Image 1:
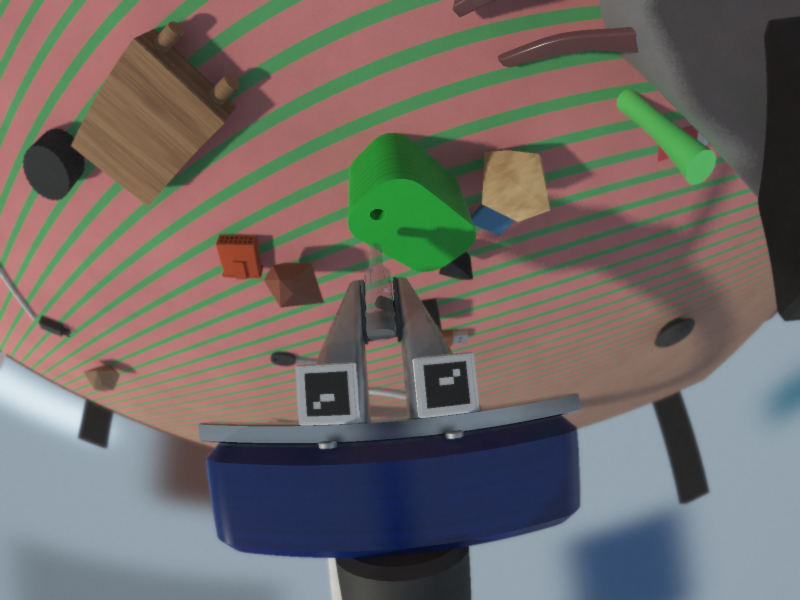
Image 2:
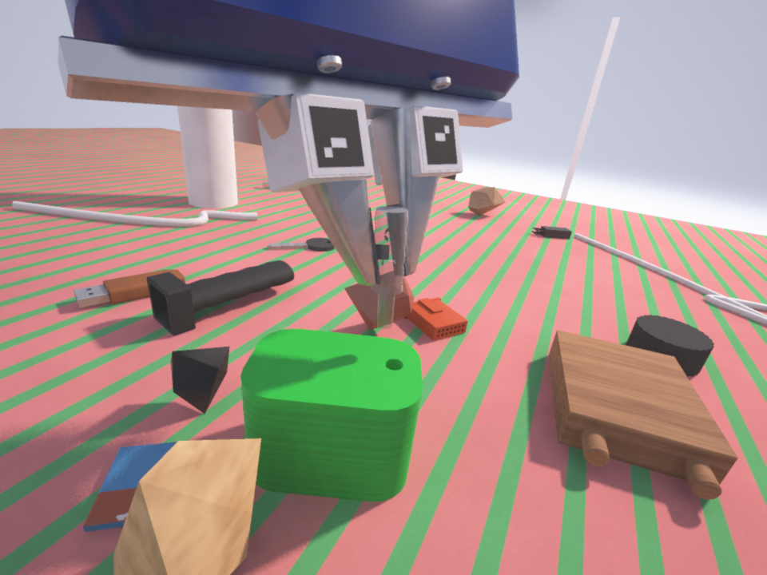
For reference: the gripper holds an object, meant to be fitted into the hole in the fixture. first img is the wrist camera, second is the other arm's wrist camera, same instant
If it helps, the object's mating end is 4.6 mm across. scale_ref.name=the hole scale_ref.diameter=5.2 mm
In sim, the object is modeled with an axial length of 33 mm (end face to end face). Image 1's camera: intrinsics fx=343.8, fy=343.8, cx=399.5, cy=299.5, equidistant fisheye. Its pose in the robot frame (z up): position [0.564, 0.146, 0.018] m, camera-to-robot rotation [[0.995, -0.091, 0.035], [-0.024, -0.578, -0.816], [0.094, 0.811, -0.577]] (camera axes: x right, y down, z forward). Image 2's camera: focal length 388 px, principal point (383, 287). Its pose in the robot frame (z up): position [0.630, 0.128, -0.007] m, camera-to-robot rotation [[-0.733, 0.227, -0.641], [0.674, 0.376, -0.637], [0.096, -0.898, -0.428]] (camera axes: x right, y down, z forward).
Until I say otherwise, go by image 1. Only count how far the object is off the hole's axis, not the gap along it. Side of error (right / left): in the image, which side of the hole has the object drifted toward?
Left
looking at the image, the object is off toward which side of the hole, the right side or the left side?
the left side
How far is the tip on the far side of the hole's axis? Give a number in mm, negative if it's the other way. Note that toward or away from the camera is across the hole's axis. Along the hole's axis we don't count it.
7
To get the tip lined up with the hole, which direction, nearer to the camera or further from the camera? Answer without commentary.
nearer
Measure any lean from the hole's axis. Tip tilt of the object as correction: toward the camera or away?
As correction, the tip should be tilted 4° away from the camera.
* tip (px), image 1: (375, 247)
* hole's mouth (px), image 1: (377, 214)
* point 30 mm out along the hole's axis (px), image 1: (382, 282)
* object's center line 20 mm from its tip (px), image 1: (378, 296)
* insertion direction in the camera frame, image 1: [-0.09, -0.81, 0.58]
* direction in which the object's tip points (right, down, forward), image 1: [-0.09, -0.85, 0.52]
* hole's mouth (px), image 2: (393, 364)
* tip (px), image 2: (384, 325)
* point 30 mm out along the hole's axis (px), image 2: (406, 266)
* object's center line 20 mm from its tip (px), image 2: (388, 259)
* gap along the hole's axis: 9 mm
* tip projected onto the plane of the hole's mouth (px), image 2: (381, 350)
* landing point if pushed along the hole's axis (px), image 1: (374, 230)
